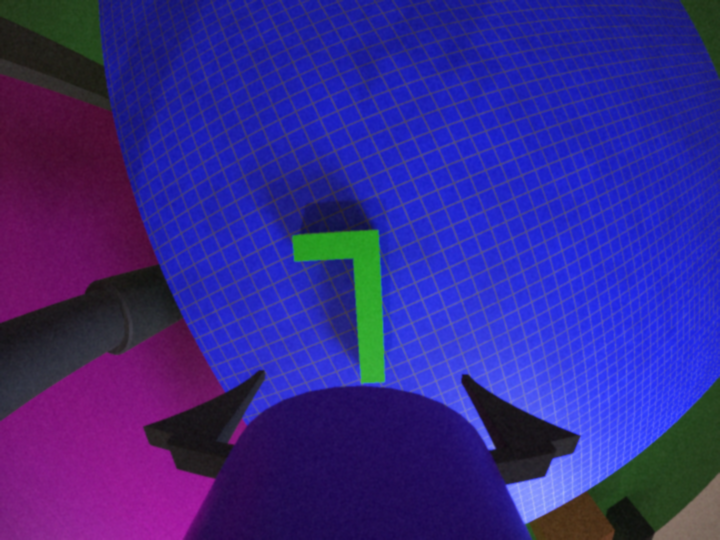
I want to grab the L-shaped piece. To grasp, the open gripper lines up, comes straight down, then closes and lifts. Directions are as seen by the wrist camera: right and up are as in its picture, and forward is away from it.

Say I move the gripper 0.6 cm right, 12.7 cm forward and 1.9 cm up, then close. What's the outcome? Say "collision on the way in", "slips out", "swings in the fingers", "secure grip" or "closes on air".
closes on air

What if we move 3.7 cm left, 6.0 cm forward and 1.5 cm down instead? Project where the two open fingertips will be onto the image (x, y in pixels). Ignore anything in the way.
[238, 363] and [369, 371]

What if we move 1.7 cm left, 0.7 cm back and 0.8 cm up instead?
[220, 357] and [425, 367]

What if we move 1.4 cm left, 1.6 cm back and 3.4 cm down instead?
[230, 456] and [430, 467]

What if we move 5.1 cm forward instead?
[290, 346] and [434, 349]
